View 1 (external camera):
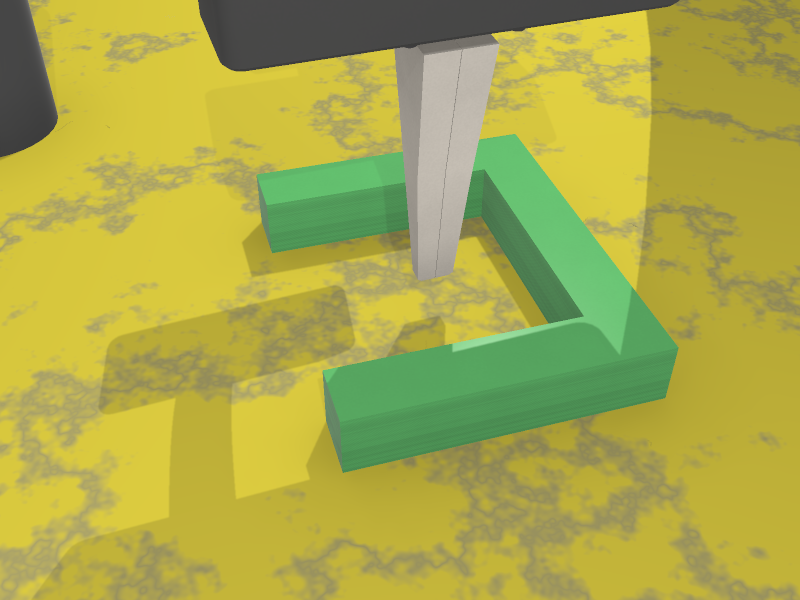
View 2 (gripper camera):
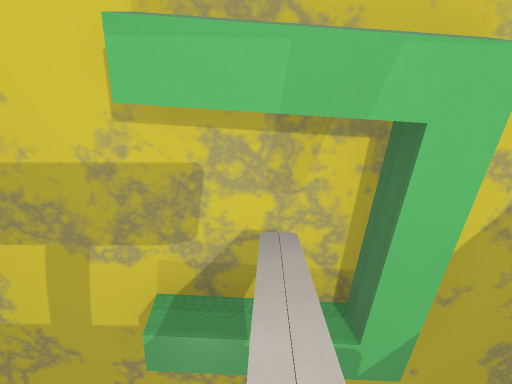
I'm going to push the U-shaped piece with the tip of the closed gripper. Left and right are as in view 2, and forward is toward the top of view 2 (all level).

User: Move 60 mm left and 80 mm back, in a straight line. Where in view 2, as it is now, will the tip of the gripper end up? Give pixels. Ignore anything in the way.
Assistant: (150, 371)

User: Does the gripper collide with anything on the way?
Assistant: Yes.
